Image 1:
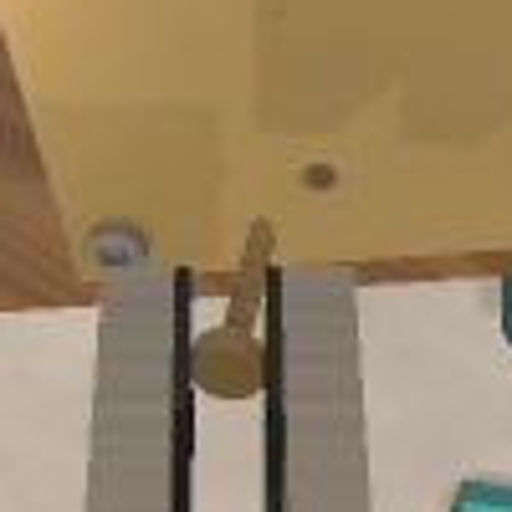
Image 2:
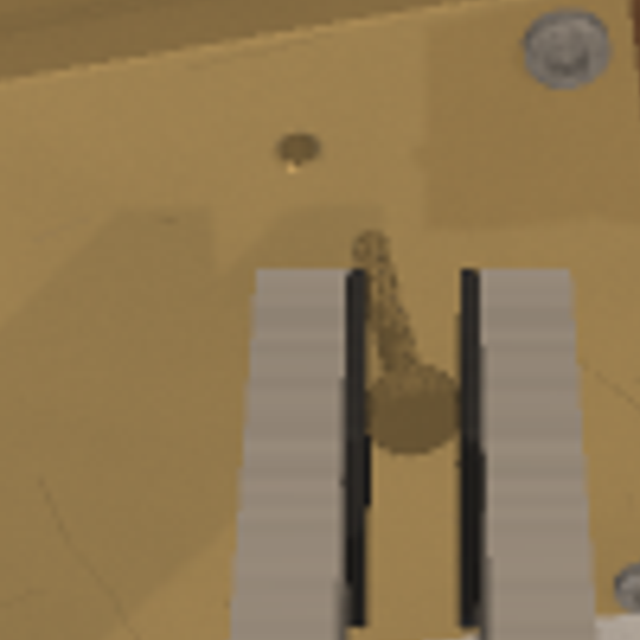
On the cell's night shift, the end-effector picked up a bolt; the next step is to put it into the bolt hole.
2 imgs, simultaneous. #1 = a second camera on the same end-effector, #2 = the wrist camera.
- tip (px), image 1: (265, 227)
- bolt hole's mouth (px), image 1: (319, 180)
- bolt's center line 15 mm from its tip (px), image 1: (236, 335)
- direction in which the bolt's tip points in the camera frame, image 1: [0.20, -0.69, 0.70]
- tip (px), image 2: (367, 242)
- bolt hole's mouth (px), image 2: (299, 153)
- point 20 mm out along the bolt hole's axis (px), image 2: (305, 324)
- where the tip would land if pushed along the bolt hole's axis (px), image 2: (362, 166)
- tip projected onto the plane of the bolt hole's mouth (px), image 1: (269, 165)
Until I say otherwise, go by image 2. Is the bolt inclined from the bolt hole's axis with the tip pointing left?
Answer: yes
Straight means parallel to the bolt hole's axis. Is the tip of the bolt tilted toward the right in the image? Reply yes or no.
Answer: no
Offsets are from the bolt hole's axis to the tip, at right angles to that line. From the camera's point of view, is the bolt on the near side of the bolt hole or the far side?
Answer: The far side.
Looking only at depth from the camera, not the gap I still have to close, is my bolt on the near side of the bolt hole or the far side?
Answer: It's on the far side.
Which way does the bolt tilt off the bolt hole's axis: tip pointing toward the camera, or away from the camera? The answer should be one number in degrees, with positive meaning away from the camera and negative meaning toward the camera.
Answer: 0
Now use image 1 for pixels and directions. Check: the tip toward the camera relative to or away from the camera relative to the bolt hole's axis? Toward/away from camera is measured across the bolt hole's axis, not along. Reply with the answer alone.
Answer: toward
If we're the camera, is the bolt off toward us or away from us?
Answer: toward us
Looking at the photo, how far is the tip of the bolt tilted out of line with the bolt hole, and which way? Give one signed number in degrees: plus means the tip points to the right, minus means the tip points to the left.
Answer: 8°
